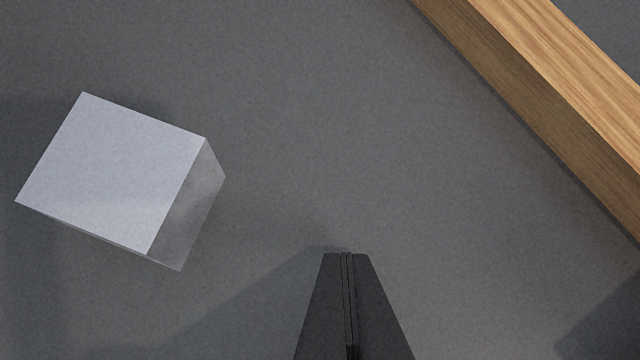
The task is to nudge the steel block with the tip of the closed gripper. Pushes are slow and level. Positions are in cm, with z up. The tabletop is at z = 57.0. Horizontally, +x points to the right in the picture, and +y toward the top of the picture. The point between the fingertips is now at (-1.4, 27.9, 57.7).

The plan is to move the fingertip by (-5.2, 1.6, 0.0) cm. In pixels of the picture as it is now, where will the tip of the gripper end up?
(177, 206)

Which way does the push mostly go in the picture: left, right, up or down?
left

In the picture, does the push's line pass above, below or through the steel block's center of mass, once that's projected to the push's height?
Through it

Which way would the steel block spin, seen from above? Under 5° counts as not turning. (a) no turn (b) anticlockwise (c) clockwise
a

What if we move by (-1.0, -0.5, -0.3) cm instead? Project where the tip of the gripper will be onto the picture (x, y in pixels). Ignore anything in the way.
(313, 279)

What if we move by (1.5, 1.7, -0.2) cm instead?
(392, 208)

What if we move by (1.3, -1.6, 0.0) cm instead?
(389, 318)
